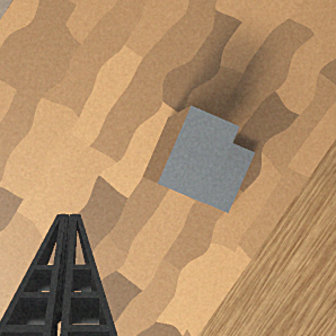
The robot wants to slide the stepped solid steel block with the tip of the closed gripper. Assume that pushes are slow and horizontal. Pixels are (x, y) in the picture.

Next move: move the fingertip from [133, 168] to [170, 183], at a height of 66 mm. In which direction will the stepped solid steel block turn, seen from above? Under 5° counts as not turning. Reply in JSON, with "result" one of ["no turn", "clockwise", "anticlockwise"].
{"result": "anticlockwise"}
